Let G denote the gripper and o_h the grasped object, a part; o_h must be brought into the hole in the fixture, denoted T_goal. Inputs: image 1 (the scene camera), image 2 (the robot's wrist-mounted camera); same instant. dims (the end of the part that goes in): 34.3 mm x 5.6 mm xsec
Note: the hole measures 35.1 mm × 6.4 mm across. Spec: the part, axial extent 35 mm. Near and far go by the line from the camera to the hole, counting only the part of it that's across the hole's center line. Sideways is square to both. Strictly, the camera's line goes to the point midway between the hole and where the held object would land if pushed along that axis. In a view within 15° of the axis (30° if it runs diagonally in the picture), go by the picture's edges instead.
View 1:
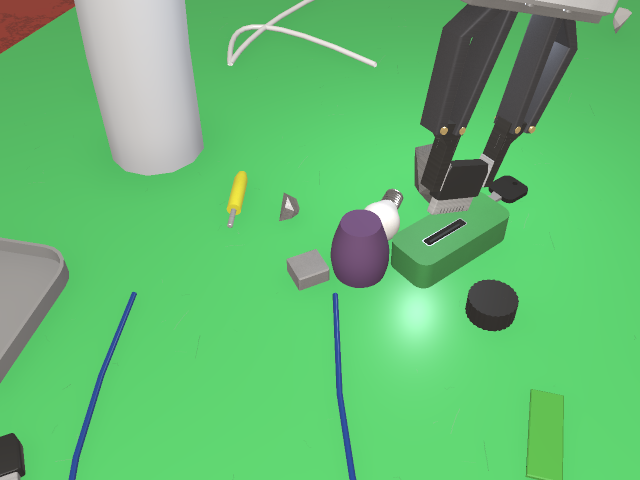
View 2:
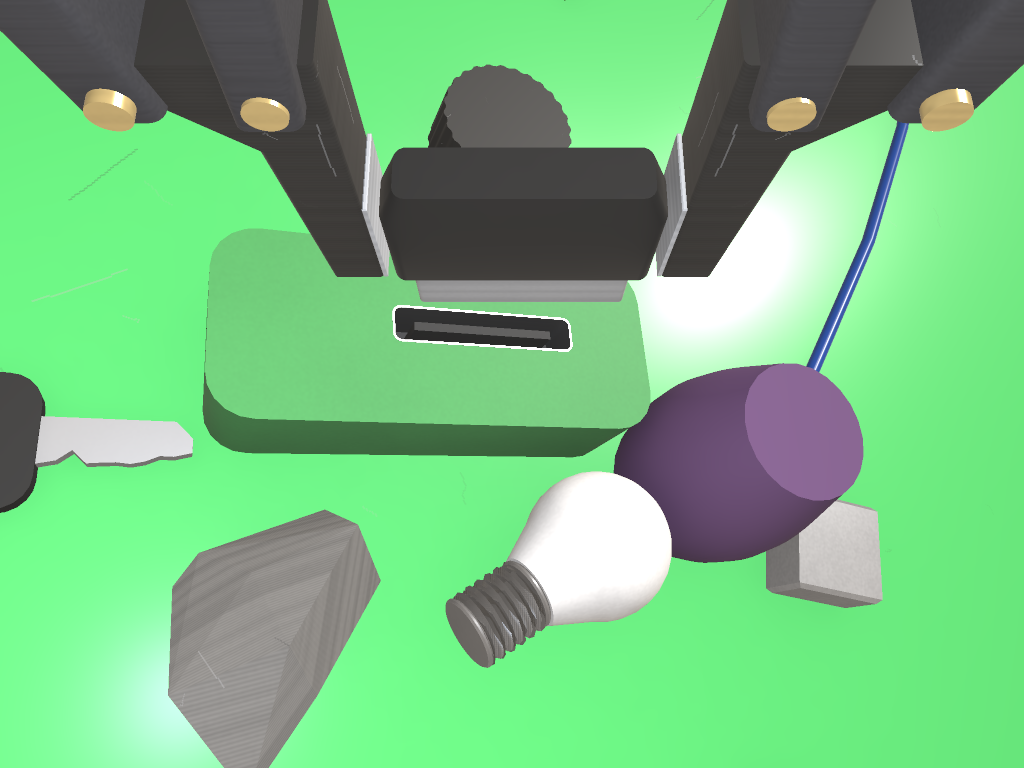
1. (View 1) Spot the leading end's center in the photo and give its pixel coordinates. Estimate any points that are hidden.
(447,210)
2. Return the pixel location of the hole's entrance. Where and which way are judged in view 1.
(445,232)
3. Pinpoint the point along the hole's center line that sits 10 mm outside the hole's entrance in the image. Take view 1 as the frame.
(446,220)
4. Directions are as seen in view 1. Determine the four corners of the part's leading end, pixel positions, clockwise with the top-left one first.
(426,210), (462,206), (468,210), (431,215)
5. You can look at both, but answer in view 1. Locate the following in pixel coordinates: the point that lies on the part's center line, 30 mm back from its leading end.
(464,169)
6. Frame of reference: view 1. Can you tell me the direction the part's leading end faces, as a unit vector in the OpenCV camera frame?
[-0.25, 0.84, 0.49]
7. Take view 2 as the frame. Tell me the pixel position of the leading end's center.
(521,287)
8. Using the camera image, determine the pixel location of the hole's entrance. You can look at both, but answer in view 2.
(485,329)
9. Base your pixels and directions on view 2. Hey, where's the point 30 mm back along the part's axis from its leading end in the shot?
(523,192)
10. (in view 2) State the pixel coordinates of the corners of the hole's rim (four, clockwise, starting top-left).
(394,306), (567,320), (571,350), (395,338)
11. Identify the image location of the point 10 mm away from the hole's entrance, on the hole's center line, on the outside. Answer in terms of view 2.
(503,307)
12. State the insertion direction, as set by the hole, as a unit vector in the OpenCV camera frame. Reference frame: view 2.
[-0.35, 0.33, 0.87]
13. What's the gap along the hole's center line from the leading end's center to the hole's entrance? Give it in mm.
19 mm
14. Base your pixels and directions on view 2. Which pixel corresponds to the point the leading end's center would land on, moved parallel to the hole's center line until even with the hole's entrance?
(485,330)
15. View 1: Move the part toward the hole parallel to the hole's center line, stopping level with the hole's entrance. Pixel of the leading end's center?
(444,231)
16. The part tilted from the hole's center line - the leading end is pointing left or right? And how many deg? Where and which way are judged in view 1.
left, 12°
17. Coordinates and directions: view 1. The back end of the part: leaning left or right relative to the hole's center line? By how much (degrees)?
right, 12°
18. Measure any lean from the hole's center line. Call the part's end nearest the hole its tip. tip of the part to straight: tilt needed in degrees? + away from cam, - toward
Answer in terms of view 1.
+17°
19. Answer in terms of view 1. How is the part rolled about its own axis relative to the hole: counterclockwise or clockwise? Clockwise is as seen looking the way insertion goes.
clockwise
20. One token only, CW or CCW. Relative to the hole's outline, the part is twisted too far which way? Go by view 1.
CW
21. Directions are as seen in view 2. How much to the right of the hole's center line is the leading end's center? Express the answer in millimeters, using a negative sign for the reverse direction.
0
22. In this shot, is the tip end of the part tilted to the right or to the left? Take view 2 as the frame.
It's tilted to the right.
